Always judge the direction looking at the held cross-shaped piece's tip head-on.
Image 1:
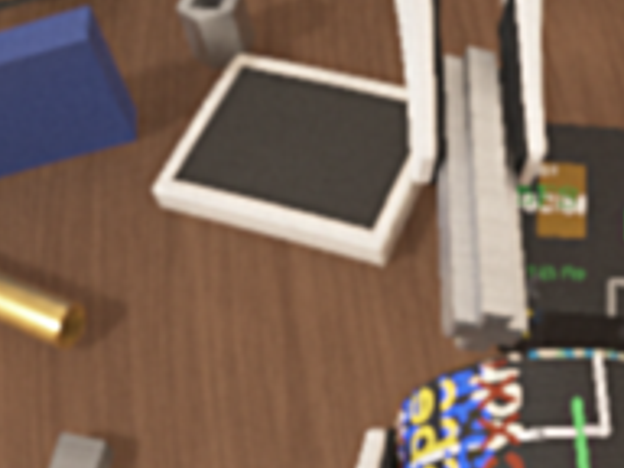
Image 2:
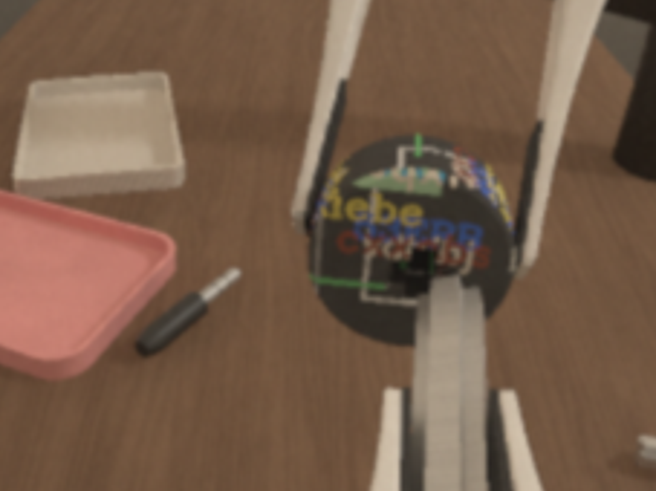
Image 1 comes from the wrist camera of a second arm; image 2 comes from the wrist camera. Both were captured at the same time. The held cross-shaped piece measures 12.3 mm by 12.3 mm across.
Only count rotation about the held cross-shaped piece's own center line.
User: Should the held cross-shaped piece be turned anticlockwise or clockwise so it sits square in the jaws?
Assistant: anticlockwise
